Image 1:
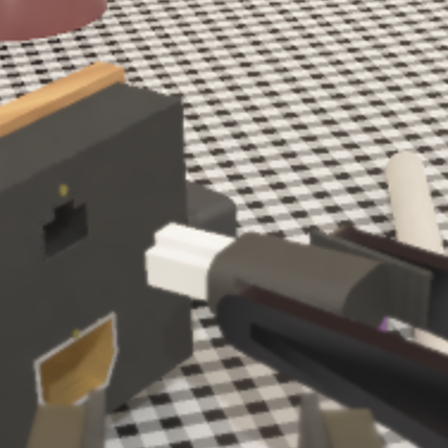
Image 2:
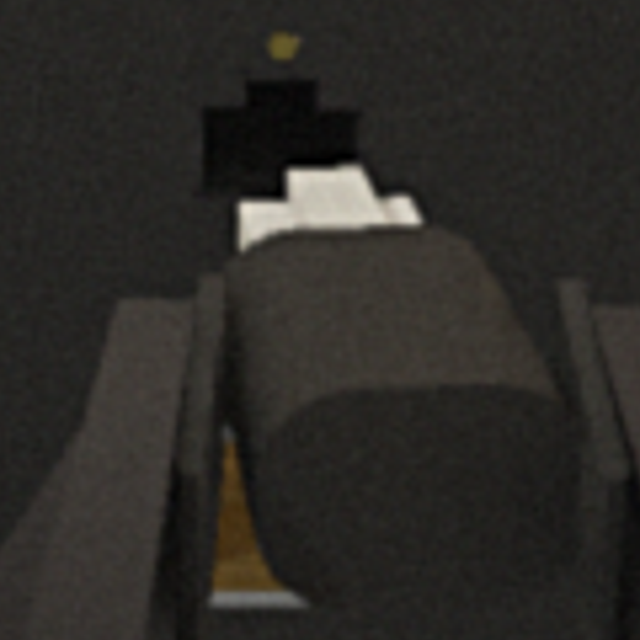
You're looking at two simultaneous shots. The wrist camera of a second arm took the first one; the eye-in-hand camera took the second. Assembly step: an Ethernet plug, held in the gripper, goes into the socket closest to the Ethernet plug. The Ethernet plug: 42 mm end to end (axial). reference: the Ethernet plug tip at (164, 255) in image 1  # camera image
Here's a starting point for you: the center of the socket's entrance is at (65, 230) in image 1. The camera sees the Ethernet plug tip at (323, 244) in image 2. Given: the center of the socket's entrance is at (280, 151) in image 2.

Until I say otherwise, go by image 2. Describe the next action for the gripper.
Swing the Ethernet plug's tail end 4° left, pivoting on its tip. Move the Ethernet plug 0.0021 m left. Then guide it straight in.
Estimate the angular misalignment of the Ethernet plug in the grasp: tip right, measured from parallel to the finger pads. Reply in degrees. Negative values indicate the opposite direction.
-7
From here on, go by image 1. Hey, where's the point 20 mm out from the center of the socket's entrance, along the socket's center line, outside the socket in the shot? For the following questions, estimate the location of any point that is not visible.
(144, 257)
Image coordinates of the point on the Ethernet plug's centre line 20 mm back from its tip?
(255, 278)
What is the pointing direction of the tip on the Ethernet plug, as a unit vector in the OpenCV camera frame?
[-0.80, -0.24, 0.54]
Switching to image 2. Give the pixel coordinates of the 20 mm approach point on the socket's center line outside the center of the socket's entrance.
(292, 237)
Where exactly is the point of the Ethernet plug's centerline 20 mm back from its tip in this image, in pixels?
(363, 347)
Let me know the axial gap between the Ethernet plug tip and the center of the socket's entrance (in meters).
0.0232
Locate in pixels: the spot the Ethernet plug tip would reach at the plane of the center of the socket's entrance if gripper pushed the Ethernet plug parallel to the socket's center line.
(306, 144)
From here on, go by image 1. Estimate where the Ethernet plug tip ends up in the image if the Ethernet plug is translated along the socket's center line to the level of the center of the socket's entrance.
(72, 224)
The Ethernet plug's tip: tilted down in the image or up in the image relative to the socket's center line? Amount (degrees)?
3° down
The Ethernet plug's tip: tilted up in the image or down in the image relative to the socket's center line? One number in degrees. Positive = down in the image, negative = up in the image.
3
